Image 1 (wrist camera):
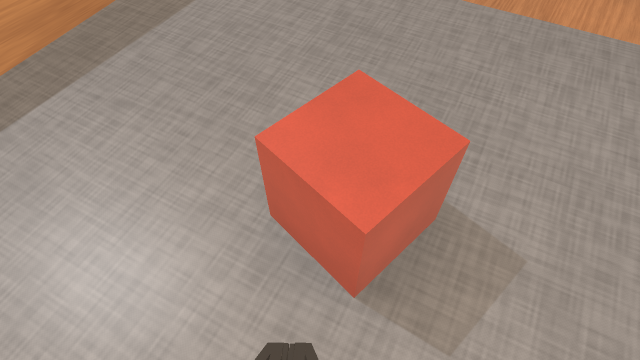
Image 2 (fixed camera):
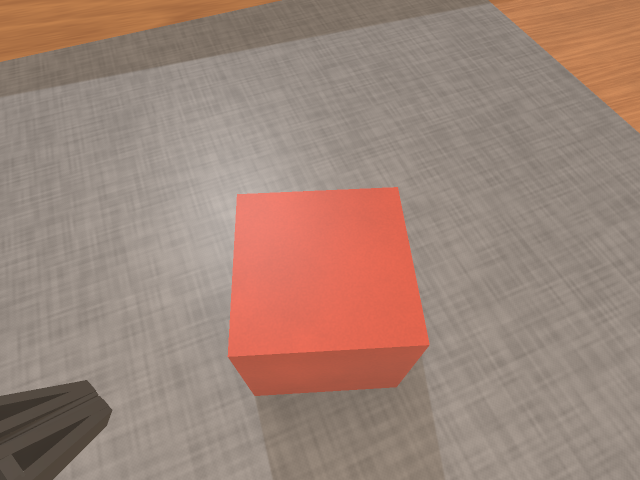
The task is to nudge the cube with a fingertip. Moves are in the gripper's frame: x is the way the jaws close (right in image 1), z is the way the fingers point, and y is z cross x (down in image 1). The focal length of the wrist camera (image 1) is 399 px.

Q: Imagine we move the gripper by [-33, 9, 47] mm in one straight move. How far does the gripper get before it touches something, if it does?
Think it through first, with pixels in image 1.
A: Path of the gripper's tip: [289, 353] to [220, 299]
Height above the table: 47 mm to 10 mm
Nothing is in the way.
Answer: All the way

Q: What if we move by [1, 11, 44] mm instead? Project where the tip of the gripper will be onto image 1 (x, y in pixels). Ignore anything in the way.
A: [300, 308]

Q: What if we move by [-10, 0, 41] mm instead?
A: [273, 286]

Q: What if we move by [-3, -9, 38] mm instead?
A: [290, 269]
